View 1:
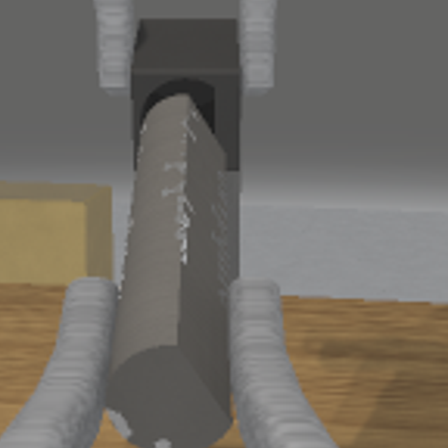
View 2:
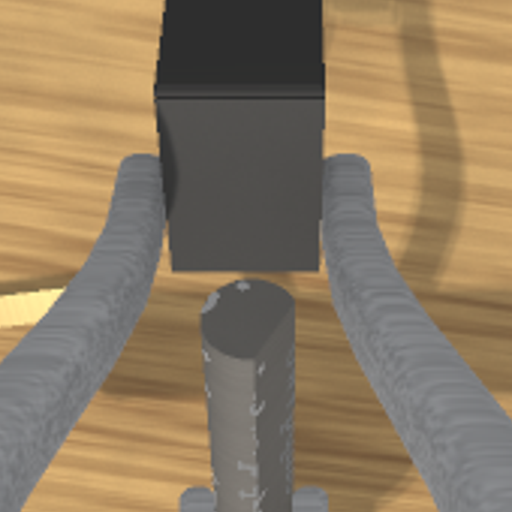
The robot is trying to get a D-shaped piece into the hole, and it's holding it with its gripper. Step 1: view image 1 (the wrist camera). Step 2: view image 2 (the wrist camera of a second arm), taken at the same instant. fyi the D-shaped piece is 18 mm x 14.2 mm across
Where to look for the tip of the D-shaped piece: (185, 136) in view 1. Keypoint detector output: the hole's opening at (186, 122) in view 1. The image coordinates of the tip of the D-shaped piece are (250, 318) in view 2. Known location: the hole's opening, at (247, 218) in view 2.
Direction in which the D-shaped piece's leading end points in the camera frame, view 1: [-0.03, -0.47, 0.88]
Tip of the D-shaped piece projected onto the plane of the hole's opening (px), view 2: (247, 241)
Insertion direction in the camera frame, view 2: [0.00, -0.74, -0.68]
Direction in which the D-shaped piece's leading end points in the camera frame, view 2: [0.00, -0.74, -0.68]
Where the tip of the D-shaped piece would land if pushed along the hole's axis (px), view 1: (186, 100)
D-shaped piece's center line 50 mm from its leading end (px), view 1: (179, 249)
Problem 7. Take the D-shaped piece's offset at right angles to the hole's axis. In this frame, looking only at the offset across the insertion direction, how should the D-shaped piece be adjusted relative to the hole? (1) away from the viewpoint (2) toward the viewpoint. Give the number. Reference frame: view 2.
1
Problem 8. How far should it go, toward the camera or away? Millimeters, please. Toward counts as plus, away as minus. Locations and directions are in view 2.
-5 mm
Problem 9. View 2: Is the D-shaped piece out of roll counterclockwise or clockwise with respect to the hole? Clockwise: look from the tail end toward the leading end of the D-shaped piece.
Counterclockwise
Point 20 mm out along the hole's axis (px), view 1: (184, 158)
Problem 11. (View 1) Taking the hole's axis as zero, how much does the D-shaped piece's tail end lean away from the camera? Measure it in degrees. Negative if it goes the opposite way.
0
